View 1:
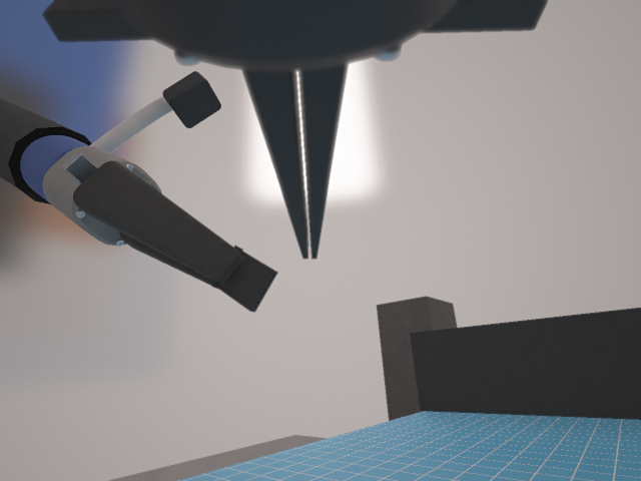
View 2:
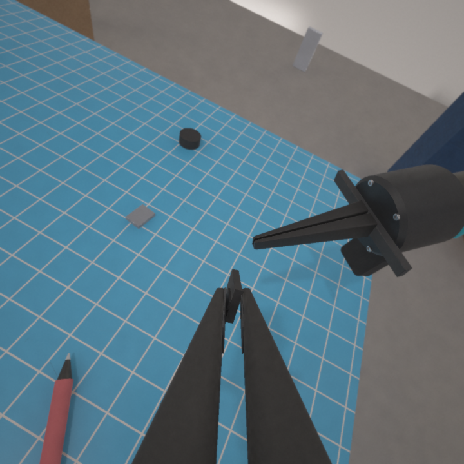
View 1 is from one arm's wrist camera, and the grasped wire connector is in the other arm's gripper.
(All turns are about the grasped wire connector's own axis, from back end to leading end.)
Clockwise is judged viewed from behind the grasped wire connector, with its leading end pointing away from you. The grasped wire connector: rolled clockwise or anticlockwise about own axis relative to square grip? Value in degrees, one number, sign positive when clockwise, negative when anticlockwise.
+15
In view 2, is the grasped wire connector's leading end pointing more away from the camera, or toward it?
Away
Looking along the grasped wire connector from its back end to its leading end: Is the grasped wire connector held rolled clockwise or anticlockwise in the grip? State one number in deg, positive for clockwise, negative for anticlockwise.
+15
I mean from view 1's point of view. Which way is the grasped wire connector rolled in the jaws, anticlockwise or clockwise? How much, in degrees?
15° anticlockwise
